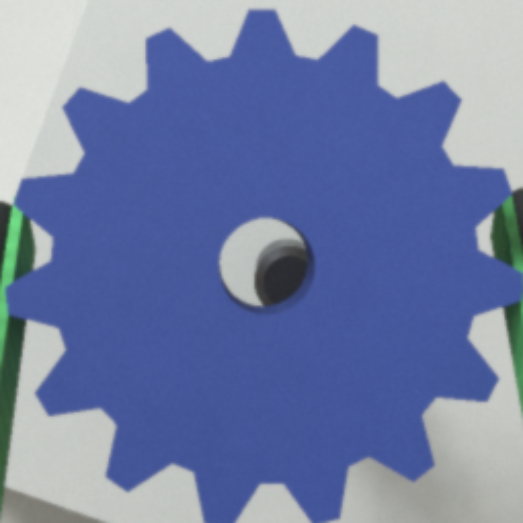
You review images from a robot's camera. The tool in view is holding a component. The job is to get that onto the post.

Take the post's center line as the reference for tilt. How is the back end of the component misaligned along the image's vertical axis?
Tilted up
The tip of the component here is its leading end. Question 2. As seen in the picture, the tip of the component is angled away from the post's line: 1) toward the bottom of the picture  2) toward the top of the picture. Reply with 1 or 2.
1
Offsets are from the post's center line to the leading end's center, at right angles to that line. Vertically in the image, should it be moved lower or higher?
Lower
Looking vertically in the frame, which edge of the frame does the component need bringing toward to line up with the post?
The bottom edge
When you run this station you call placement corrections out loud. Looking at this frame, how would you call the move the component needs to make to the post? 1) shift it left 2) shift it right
2
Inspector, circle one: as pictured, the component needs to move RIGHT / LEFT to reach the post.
Right
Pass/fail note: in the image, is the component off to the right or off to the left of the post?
Off to the left
